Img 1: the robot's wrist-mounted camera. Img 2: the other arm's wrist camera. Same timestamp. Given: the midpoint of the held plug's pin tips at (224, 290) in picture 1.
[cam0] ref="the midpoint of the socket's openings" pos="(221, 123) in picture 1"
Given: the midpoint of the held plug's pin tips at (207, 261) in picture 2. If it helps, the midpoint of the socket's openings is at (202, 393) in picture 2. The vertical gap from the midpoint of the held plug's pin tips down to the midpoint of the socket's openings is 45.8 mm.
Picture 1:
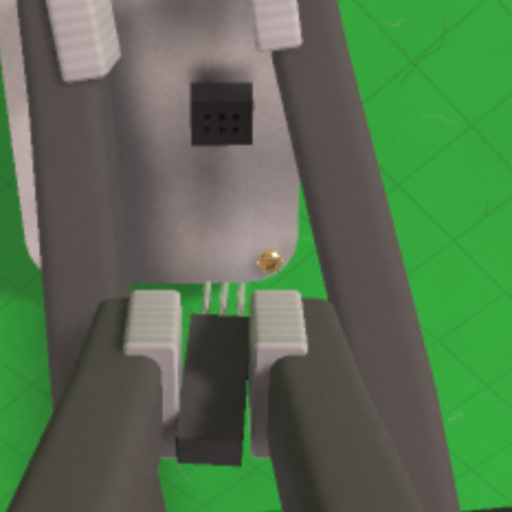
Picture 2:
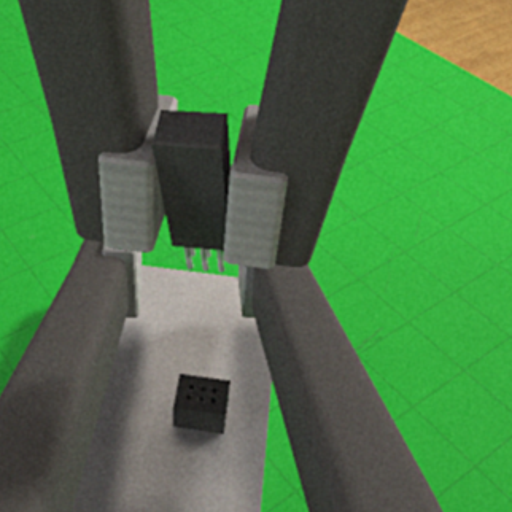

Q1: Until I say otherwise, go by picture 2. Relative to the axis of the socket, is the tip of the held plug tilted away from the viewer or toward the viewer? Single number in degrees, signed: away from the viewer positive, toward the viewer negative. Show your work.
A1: If it were straight, the held plug would be seen about 43° from end-on
It's seen about 34° from end-on
Its rear end leans 43 - 34 = 9° toward the viewer, so its tip points away from the viewer
Answer: 9
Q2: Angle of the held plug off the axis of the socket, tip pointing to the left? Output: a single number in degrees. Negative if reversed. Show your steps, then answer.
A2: Tip at (207, 261)
30 mm back along its center line: (190, 128)
If it were straight, that would be at (214, 102)
The difference has a component of 22.7 px to the left
At about 7.91 px/mm, that's 22.7 / 7.91 = 2.9 mm
Its rear end leans asin(2.9 / 30) = 6° that way, so its tip points to the right
Answer: -6
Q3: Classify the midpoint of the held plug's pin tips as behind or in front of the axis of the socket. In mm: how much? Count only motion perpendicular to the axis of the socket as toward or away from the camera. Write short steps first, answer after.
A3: Picture 2: tip at (207, 261), socket at (202, 393)
Picture 1: tip at (224, 290), socket at (221, 123)
Let g be the gap along the axis, d the offset away from picture 2's camera, and s the offset to the right in picture 2
s ≈ -0.3 mm
In picture 2 it looks 20.7 mm out along the axis: 0.54 g + 0.84 d = 20.7
In picture 1 it looks 24.3 mm out along the axis: 0.44 g - 0.89 d - 0.09 s = 24.3
Solving: g = 45.7 mm, d = -4.7 mm
Answer: 4.7 mm in front
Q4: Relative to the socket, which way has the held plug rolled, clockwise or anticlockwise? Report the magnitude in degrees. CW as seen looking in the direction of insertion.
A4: 1 deg clockwise
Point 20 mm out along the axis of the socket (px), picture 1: (222, 178)
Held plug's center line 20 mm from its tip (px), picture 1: (214, 392)
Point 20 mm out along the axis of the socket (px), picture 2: (205, 336)
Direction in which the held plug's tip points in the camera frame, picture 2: [0.09, 0.56, 0.83]
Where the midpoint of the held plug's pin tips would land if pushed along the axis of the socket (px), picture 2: (199, 412)
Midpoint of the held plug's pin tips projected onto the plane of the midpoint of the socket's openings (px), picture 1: (222, 146)
